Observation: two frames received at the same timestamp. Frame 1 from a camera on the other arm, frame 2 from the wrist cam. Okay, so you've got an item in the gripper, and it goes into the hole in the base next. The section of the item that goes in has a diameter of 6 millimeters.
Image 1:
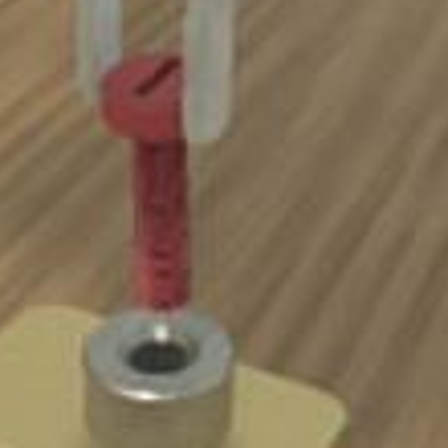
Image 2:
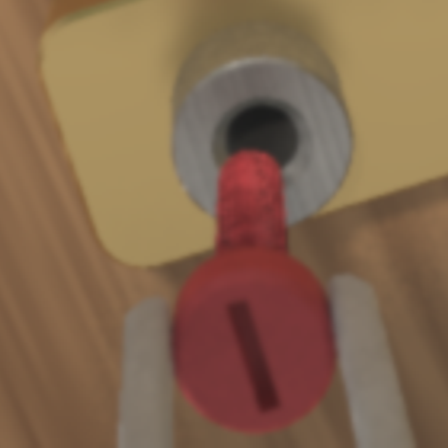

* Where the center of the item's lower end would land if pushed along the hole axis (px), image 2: (246, 139)
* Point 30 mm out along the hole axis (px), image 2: (286, 339)

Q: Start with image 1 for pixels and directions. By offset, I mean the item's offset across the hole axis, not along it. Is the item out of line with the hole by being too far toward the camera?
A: Yes

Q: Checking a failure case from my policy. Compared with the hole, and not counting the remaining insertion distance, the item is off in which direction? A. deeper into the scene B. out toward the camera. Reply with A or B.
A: B
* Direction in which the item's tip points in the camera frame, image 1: [0.03, 0.79, 0.61]
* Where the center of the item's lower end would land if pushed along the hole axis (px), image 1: (163, 358)

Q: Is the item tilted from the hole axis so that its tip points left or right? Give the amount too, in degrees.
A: Right, 2°
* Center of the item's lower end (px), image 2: (250, 182)
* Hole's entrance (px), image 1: (158, 349)
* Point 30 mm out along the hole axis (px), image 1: (160, 115)

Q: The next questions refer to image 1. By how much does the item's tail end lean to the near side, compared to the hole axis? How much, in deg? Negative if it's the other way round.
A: 5

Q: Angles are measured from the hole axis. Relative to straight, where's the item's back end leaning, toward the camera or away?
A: It's leaning toward the camera.
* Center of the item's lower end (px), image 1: (164, 297)
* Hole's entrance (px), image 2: (262, 146)

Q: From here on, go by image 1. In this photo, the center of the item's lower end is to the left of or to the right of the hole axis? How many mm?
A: Right, 1 mm
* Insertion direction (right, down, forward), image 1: [0.00, 0.84, 0.54]

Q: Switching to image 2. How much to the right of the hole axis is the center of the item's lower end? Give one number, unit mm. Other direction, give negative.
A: -2

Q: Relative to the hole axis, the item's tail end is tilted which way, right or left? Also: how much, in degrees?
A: Left, 2°

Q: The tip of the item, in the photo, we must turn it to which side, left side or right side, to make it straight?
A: left
